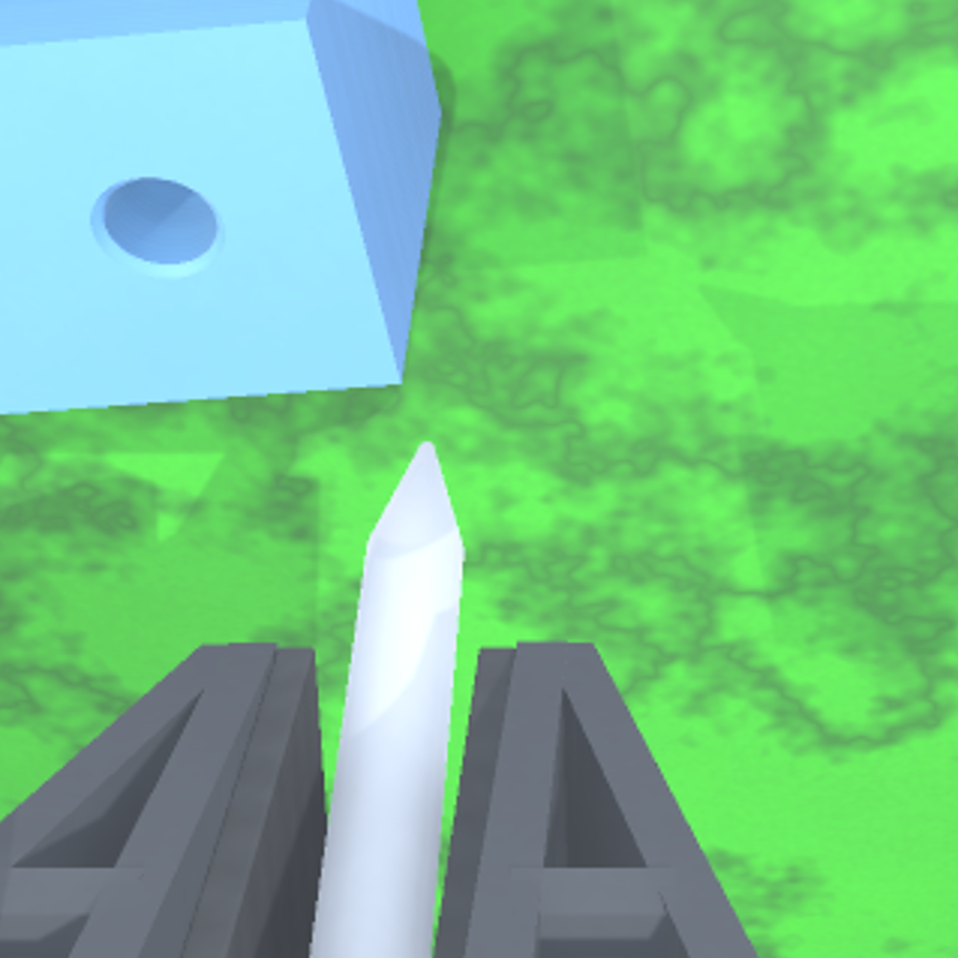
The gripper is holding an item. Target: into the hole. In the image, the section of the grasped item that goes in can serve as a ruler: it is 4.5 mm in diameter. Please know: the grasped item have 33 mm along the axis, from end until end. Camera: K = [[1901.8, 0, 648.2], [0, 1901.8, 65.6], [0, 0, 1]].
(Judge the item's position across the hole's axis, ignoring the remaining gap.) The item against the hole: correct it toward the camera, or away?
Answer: toward the camera

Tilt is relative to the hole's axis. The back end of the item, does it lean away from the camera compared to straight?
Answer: No

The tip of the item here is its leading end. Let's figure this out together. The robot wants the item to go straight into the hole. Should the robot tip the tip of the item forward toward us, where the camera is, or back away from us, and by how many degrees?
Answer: Forward toward us, 3 degrees.

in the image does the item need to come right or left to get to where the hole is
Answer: left

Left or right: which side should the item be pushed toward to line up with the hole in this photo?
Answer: left
